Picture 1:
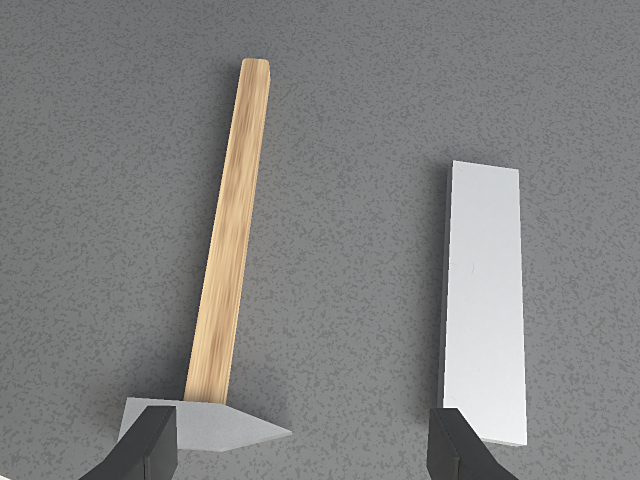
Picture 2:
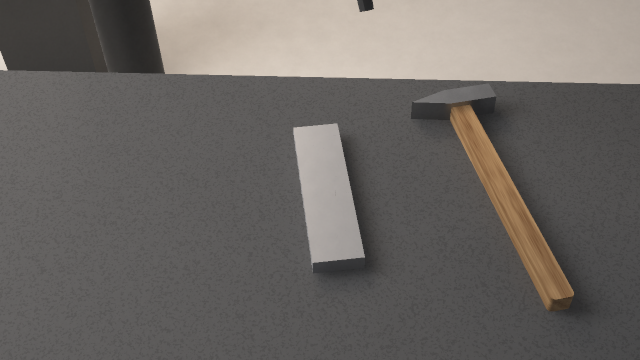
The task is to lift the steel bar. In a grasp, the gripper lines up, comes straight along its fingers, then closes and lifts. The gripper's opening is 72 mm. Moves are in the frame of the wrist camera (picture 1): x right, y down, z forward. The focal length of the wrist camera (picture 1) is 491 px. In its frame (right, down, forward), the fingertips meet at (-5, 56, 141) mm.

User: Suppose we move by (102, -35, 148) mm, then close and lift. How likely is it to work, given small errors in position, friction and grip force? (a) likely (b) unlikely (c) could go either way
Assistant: c

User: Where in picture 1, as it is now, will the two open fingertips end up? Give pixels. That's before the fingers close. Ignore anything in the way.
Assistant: (424, 275) and (545, 277)
